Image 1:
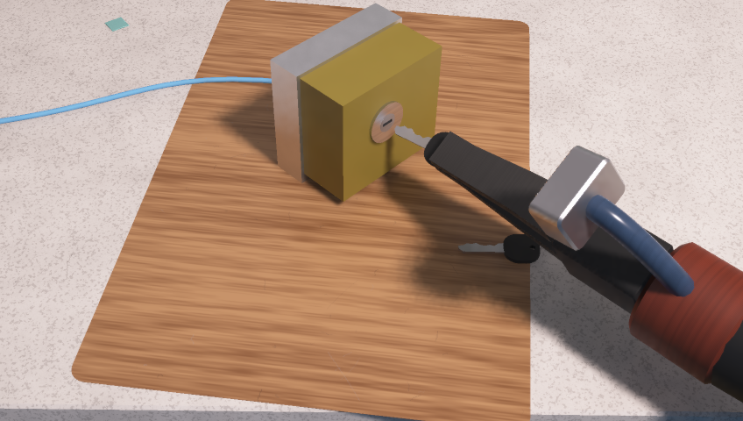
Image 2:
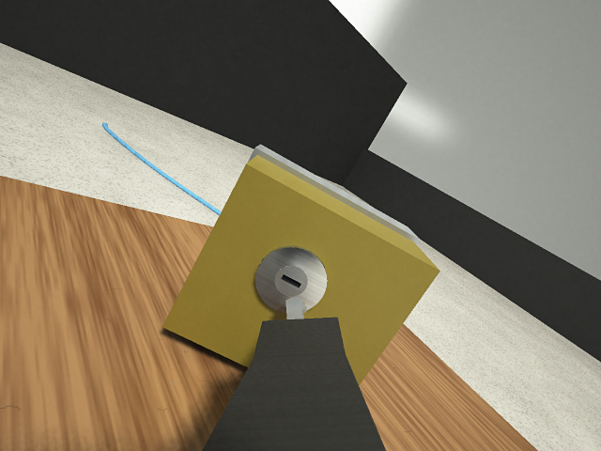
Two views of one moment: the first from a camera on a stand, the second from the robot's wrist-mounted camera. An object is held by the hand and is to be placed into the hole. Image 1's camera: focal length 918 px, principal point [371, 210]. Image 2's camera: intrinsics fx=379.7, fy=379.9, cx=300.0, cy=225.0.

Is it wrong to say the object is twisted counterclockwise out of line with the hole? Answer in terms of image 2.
No
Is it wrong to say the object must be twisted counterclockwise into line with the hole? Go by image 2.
Yes
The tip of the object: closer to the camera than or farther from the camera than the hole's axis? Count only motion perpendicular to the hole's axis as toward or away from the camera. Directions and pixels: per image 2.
farther
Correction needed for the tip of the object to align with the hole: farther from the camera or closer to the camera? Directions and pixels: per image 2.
closer
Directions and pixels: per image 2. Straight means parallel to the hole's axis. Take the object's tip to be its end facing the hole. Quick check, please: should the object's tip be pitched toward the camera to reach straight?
Yes
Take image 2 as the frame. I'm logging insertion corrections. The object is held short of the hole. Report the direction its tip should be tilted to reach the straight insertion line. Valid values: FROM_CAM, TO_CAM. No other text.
TO_CAM
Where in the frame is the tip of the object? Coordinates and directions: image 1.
[396, 127]
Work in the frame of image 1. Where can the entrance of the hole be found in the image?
[387, 122]
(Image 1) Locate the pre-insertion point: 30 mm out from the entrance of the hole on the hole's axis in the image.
[419, 143]
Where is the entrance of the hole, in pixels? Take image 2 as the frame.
[291, 281]
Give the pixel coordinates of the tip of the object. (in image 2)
[295, 299]
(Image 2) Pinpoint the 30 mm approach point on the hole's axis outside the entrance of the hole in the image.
[288, 315]
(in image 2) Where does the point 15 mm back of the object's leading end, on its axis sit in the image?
[297, 312]
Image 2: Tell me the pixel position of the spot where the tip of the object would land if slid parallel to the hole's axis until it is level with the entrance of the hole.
[295, 295]
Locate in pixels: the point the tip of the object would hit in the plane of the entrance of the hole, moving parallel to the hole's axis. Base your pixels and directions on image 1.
[392, 125]
